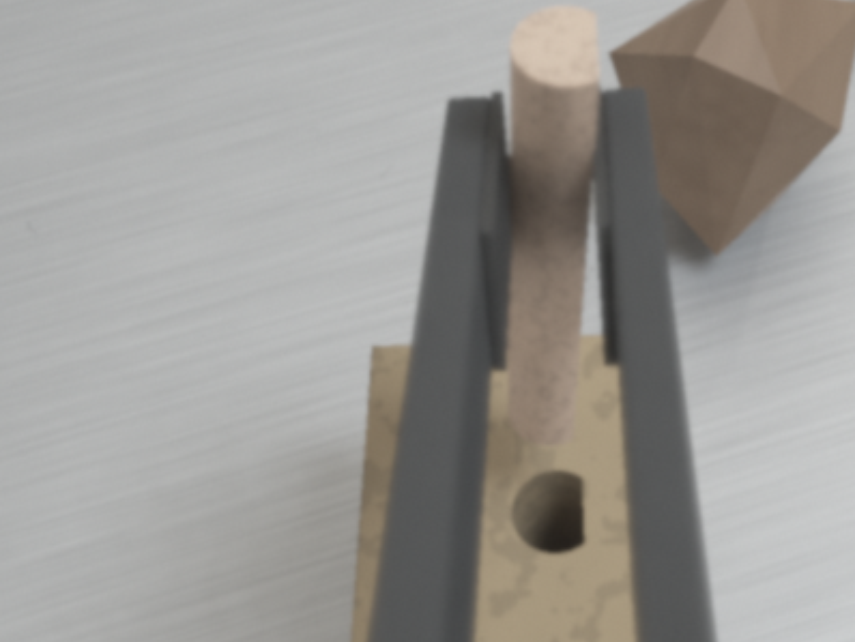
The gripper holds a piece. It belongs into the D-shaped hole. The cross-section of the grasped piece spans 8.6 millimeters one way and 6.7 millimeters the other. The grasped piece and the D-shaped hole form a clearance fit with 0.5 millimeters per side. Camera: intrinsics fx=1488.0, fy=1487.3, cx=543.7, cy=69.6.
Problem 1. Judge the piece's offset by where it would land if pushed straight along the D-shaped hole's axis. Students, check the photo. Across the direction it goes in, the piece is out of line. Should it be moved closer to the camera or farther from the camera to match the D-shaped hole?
Closer
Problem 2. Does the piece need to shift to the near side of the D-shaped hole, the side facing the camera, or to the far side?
near
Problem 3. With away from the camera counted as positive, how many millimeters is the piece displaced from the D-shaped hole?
5.7 mm
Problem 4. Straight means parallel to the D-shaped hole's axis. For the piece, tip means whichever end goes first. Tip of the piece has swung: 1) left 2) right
1
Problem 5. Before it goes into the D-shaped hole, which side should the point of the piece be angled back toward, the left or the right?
It should be angled back toward the right.
